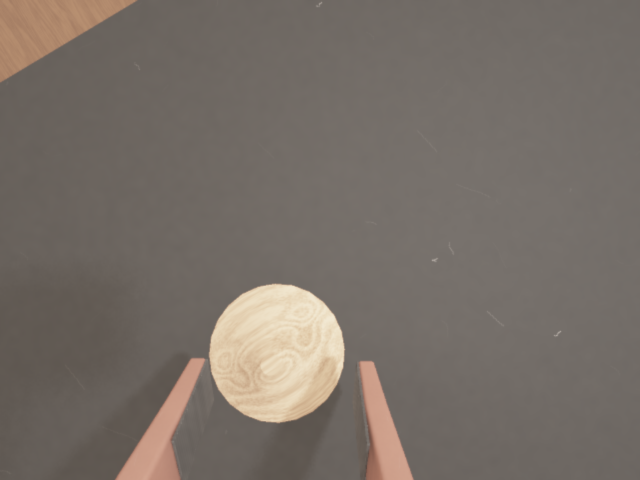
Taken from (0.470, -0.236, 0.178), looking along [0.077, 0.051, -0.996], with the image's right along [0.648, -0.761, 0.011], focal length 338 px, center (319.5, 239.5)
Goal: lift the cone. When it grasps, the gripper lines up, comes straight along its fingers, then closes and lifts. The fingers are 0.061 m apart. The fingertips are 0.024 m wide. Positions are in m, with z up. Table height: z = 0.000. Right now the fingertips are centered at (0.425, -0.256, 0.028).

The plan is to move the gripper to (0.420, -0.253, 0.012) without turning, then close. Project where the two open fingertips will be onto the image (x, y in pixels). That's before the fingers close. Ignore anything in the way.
(210, 373) and (339, 375)

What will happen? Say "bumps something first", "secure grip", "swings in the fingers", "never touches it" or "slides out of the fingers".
slides out of the fingers

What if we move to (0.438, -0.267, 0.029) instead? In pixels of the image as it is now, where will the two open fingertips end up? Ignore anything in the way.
(250, 374) and (393, 376)

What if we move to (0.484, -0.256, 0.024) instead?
(302, 274) and (437, 277)

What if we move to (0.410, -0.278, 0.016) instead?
(233, 431) and (366, 433)
